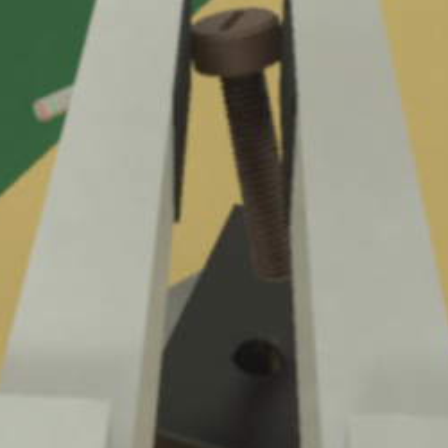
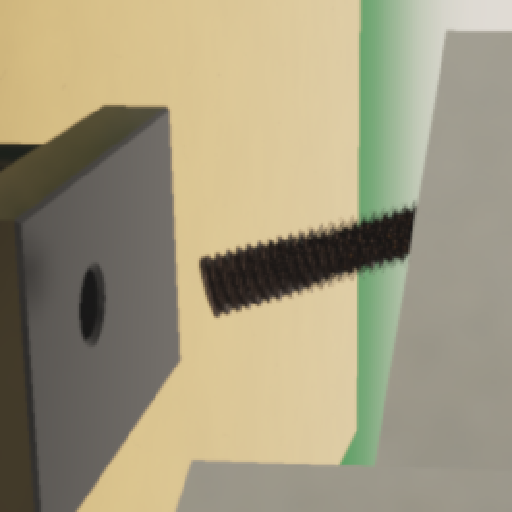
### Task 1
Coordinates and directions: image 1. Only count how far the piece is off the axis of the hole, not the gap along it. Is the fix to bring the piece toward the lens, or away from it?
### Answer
Toward the lens, 6 mm.
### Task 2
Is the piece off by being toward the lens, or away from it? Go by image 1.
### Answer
Away from the lens, 6 mm.
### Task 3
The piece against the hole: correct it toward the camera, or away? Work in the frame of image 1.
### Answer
toward the camera
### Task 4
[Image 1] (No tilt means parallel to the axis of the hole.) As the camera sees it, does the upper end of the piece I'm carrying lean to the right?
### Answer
No
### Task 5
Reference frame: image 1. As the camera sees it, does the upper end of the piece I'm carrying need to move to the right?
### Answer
Yes
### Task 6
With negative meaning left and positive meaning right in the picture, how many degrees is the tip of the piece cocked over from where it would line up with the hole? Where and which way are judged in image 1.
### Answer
12°
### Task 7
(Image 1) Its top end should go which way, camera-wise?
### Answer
Toward the camera.
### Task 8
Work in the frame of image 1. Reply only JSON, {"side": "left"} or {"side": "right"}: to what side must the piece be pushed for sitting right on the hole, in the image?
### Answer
{"side": "left"}
